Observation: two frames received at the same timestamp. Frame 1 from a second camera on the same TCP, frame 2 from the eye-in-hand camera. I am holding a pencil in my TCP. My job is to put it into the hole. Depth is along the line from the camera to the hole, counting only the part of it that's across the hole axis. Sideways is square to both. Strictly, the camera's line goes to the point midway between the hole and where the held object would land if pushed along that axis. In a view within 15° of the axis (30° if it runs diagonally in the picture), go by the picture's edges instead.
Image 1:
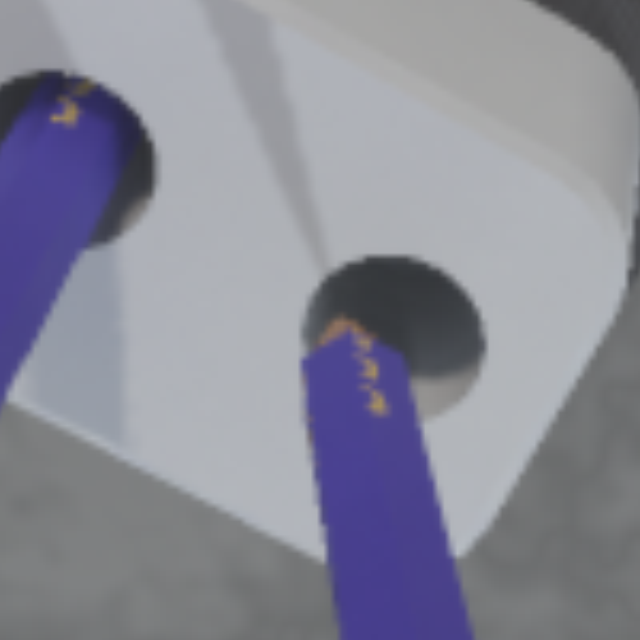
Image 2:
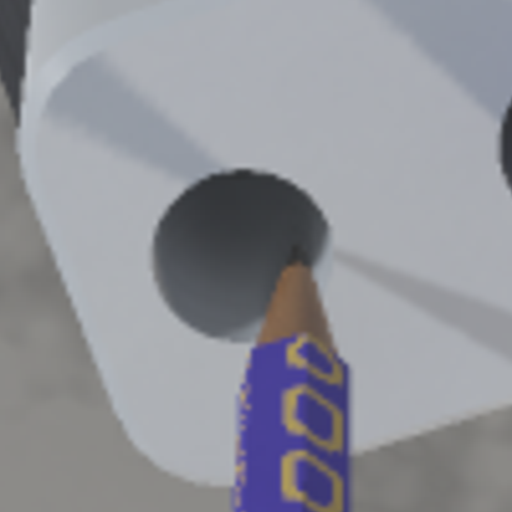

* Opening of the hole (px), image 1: (394, 340)
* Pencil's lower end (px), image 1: (340, 318)
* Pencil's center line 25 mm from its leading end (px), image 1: (361, 421)
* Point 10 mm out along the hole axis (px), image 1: (380, 389)
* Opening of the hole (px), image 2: (242, 257)
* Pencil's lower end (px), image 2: (298, 246)
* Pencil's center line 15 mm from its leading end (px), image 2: (294, 368)
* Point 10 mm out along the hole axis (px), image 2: (246, 314)
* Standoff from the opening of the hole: 1 mm
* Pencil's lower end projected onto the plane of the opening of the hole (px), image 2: (297, 239)
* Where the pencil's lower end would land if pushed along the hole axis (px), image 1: (342, 312)
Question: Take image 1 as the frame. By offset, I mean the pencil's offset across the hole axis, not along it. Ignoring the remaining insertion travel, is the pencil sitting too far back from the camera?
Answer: No.
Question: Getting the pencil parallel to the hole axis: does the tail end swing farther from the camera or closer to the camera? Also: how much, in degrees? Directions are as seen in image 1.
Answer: 7 degrees farther
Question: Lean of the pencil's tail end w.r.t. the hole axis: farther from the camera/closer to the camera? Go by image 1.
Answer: Closer
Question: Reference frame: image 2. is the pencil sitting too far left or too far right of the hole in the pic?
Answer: too far right
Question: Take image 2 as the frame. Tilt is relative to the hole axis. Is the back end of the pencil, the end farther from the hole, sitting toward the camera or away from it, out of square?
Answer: Away from it
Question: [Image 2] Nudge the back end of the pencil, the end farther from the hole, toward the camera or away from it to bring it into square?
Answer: Toward the camera
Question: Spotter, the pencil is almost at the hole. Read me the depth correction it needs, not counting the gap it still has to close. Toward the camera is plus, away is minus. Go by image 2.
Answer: -1 mm
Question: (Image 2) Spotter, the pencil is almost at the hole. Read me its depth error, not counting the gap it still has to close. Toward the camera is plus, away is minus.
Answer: +1 mm
